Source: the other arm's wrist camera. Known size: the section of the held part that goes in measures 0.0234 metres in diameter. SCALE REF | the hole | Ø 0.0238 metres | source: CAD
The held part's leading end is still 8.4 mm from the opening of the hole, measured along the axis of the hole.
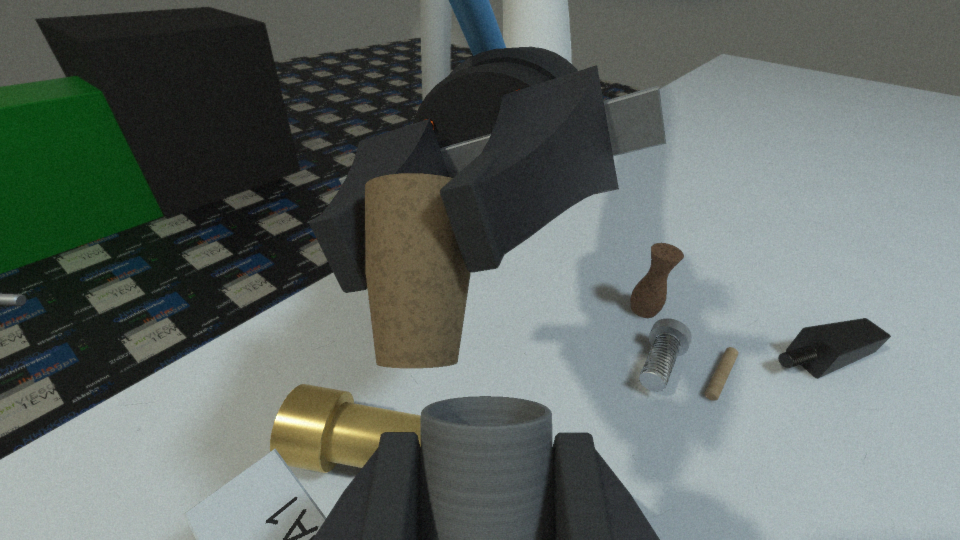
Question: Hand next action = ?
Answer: Shift the held part 14.7 mm right and 8.3 mm to the near side. Then guide it straight in.
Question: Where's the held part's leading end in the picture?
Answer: (417, 362)
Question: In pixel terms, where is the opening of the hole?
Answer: (486, 409)
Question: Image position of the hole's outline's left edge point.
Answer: (427, 410)
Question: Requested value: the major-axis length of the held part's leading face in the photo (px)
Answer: 81
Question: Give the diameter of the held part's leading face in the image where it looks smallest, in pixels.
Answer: 10
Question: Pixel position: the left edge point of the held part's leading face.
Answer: (376, 363)
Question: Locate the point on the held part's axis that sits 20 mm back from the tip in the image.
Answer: (418, 273)
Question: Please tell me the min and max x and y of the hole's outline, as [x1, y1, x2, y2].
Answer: [427, 397, 545, 424]
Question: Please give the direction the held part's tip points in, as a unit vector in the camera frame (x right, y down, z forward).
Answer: [0.00, 1.00, -0.09]
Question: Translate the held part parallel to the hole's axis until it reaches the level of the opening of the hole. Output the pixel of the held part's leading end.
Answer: (416, 401)
